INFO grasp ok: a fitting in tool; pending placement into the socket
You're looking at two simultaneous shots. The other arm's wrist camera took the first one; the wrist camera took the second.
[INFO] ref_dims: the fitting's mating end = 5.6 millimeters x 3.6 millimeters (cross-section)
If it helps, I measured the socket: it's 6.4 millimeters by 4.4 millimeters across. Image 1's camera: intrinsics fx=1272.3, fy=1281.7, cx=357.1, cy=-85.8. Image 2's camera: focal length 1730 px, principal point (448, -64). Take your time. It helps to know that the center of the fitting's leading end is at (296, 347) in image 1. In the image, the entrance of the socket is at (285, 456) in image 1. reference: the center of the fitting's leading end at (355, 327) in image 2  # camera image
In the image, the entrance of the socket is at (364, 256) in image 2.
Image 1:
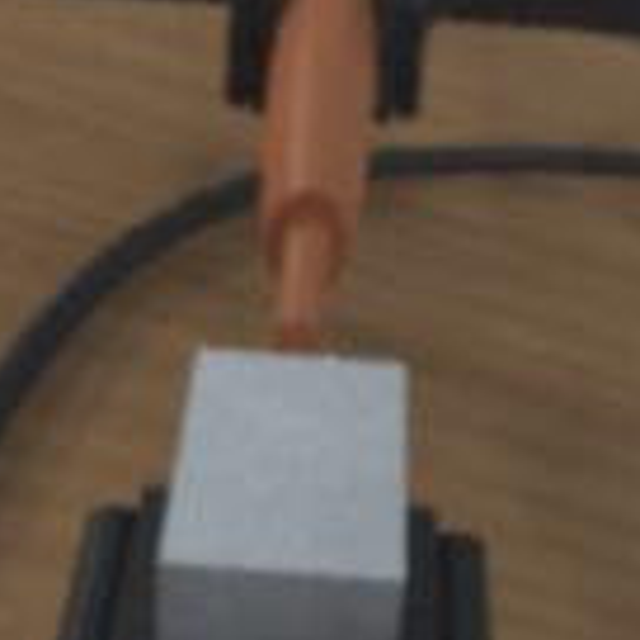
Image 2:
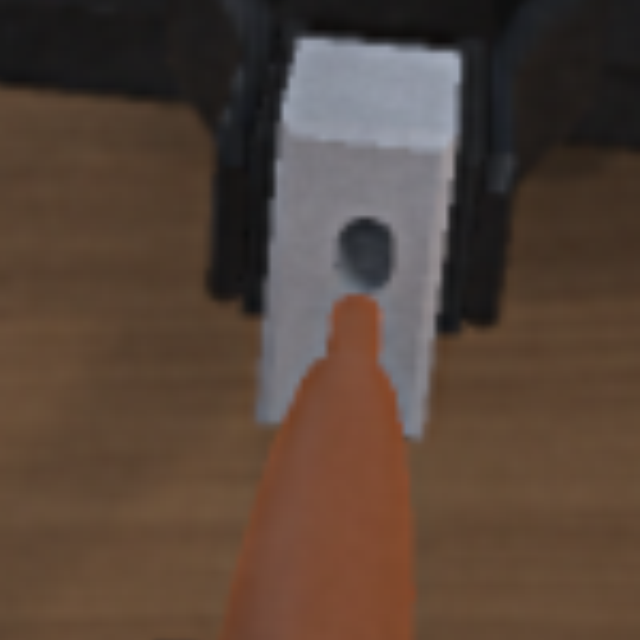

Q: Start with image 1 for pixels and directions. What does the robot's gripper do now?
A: It's lined up and straight, so slide it straight in.

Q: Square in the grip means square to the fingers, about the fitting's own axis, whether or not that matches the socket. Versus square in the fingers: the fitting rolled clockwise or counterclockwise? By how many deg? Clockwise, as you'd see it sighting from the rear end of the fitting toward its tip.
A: 0°
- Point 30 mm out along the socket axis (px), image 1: (313, 176)
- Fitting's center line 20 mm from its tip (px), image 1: (313, 177)
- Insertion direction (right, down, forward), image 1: [-0.03, 0.45, -0.89]
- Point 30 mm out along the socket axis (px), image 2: (332, 515)
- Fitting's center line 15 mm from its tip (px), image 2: (339, 460)
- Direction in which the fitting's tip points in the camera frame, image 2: [0.02, -0.33, 0.94]
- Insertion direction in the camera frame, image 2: [0.02, -0.33, 0.94]
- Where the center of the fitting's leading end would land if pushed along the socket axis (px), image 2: (364, 256)
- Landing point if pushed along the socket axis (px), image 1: (285, 456)
